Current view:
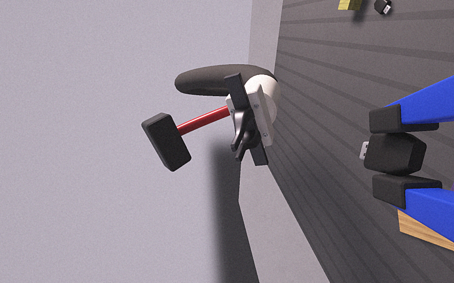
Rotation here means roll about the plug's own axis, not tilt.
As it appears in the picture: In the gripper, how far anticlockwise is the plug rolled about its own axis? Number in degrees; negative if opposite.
-16
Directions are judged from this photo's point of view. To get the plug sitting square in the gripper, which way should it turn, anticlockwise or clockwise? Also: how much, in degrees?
16° anticlockwise
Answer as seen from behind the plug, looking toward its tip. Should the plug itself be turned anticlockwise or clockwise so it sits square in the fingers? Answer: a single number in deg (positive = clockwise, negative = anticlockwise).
-16
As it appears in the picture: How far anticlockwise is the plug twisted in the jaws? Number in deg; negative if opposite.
-16
